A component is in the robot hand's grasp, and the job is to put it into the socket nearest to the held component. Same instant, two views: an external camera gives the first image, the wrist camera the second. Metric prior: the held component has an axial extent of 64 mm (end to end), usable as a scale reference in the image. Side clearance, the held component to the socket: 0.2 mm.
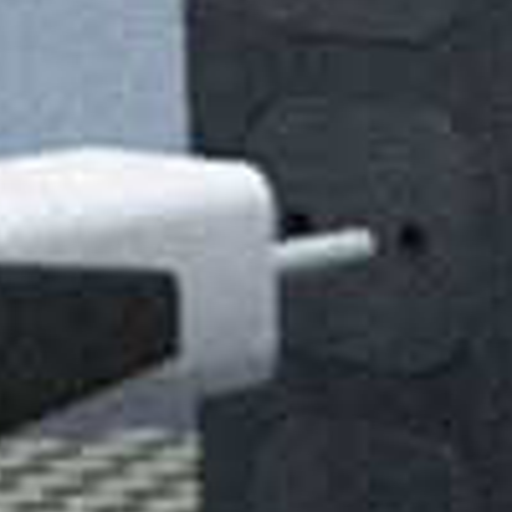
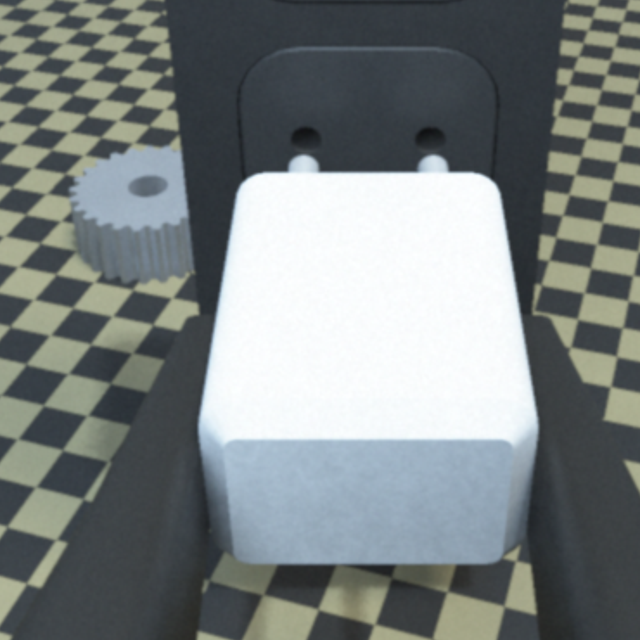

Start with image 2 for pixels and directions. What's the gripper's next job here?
It's lined up and straight, so push it straight in.

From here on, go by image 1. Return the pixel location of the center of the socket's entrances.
(354, 234)

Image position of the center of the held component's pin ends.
(307, 242)

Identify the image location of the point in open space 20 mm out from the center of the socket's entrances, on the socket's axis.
(226, 255)

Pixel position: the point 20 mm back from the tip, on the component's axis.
(177, 265)

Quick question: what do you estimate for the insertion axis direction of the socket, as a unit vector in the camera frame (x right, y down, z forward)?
[0.73, -0.15, 0.67]

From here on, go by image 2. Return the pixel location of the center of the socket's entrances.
(368, 140)

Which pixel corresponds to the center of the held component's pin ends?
(368, 166)

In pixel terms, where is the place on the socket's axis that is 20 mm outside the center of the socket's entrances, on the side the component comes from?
(368, 213)

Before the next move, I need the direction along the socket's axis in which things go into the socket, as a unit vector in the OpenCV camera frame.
[0.00, -0.58, 0.82]

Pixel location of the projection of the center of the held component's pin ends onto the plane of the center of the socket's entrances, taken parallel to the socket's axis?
(368, 140)

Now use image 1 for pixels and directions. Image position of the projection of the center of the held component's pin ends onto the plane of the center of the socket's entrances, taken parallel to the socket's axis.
(354, 235)
